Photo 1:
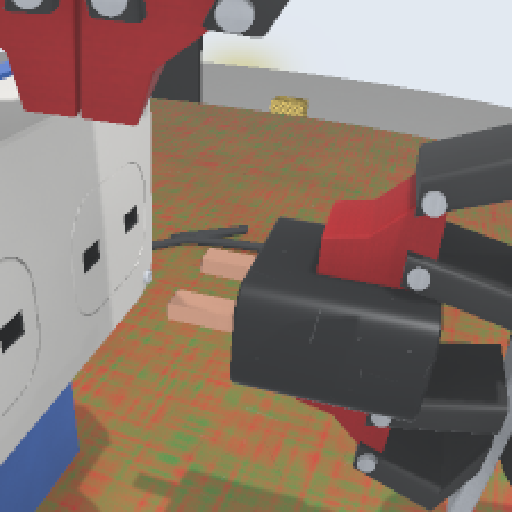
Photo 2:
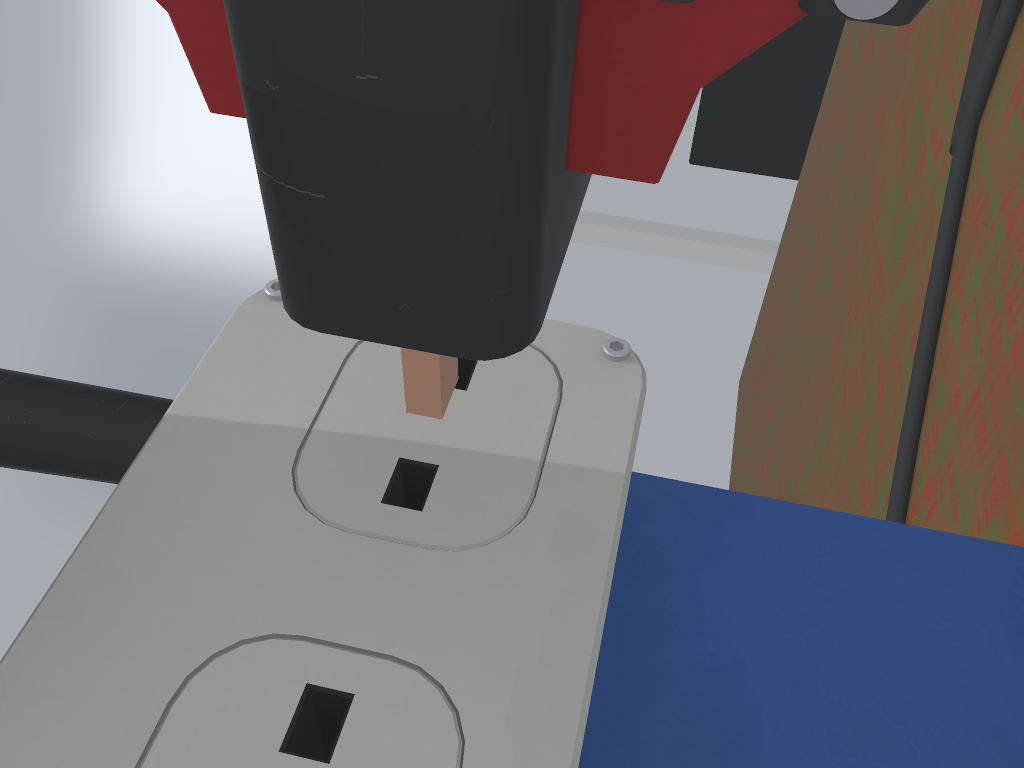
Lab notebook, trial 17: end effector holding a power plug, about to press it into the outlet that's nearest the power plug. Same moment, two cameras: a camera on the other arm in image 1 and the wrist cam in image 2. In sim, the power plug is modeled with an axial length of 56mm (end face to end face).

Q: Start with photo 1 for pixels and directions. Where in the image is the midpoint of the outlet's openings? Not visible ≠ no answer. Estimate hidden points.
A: (112, 236)
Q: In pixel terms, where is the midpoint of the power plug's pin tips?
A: (189, 280)
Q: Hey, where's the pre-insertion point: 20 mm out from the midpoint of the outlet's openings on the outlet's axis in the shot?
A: (188, 250)
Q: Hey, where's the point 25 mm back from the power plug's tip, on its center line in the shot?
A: (293, 300)
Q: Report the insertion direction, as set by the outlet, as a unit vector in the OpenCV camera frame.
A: [-0.91, -0.18, 0.37]
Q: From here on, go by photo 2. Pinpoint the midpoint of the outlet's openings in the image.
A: (434, 422)
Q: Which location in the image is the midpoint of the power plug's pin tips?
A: (460, 333)
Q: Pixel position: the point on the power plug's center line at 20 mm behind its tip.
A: (456, 188)
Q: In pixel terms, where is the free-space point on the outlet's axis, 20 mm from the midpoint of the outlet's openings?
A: (429, 313)
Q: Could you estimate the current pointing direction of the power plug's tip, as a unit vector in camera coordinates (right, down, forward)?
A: [-0.03, 0.70, 0.71]
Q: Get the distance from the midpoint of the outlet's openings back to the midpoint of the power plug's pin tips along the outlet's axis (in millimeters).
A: 22.0
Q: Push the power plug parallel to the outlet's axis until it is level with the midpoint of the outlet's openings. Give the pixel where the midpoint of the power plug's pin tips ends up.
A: (461, 454)
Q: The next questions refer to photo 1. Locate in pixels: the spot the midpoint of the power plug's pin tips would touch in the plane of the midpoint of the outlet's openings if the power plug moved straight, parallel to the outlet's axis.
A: (105, 263)
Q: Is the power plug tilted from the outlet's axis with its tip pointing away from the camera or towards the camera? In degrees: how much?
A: 0.3 degrees away
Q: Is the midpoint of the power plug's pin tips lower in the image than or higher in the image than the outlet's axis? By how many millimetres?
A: 6.8 mm lower
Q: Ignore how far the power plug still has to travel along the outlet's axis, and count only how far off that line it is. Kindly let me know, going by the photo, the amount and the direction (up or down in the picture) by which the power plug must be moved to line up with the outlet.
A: Up, 6.8 mm
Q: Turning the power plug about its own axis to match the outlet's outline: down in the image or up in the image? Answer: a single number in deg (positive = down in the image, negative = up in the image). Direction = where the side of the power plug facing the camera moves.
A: 0.7
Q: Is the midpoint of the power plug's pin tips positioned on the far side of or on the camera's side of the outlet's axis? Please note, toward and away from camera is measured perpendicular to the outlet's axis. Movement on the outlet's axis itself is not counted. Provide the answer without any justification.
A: camera's side
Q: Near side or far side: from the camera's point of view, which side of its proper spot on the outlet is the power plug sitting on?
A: Near side
